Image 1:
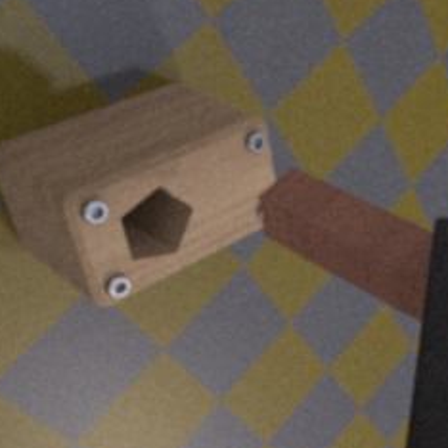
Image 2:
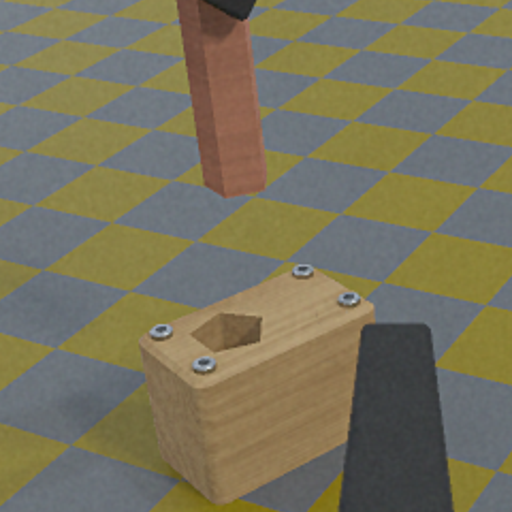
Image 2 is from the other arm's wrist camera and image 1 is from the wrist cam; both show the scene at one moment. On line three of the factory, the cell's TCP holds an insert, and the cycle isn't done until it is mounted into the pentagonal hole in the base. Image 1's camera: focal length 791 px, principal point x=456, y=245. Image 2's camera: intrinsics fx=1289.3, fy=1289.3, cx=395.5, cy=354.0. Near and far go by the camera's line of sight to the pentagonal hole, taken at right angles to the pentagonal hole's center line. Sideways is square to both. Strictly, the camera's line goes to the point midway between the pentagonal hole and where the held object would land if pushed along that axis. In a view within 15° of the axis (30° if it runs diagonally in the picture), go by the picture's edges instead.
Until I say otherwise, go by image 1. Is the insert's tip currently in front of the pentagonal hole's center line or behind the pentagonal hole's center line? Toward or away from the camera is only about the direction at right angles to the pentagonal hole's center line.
Behind

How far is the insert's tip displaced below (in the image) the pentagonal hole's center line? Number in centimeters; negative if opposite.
-1.9

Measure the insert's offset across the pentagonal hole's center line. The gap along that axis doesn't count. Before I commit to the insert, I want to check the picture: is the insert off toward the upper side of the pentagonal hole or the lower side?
It's off toward the upper side in the picture.
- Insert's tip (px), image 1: x=287, y=204
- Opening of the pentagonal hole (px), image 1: x=157, y=225
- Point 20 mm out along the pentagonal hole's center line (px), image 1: x=206, y=255
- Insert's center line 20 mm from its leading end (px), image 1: x=349, y=235
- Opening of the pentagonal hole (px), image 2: x=229, y=331
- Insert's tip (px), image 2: x=238, y=183
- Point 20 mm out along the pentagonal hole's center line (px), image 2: x=218, y=262
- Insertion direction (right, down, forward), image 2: [0.06, 0.83, 0.55]
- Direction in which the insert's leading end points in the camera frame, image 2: [0.06, 0.83, 0.55]
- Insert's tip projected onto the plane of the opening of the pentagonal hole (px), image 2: x=253, y=293
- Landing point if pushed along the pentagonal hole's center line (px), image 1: x=201, y=160
